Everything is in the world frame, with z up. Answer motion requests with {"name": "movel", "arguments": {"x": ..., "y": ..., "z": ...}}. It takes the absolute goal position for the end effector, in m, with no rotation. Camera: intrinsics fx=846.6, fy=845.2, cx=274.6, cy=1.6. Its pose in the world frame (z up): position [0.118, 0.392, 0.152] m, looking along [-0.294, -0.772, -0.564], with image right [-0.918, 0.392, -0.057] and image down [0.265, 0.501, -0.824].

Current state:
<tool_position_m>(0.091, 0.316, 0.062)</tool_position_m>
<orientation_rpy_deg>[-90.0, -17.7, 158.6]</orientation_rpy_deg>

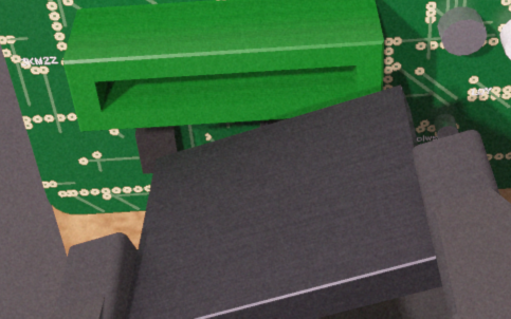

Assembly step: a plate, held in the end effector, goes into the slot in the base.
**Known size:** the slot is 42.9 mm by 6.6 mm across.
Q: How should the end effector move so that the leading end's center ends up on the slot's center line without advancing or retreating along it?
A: {"name": "movel", "arguments": {"x": 0.099, "y": 0.313, "z": 0.066}}
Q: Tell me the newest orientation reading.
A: [-90.0, -17.7, 158.6]
